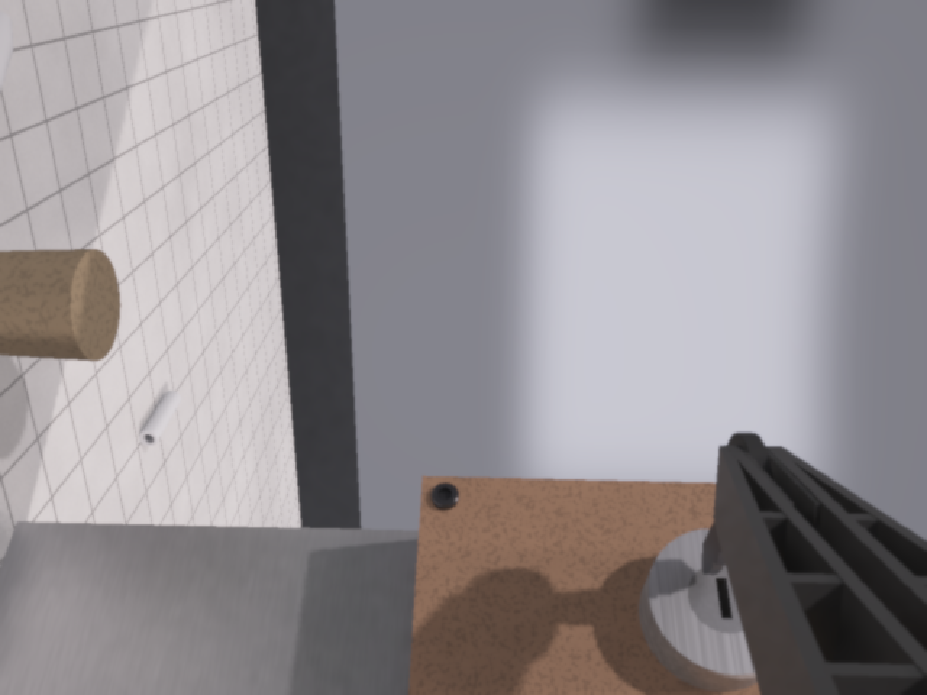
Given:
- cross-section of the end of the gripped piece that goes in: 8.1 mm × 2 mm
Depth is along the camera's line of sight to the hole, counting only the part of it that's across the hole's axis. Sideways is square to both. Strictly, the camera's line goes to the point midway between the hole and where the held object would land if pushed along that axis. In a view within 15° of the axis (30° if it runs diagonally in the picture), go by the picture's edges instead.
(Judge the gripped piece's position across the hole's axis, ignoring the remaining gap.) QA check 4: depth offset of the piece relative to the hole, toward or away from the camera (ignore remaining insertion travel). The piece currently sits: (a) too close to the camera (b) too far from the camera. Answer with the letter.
b
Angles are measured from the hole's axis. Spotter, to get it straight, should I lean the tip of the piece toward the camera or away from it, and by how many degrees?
Away from the camera, 2°
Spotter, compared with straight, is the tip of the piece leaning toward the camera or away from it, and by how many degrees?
Toward the camera, 2°
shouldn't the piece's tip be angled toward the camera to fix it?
no
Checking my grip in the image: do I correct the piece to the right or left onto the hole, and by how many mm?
Right, 5.4 mm
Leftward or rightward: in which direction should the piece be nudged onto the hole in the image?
Rightward
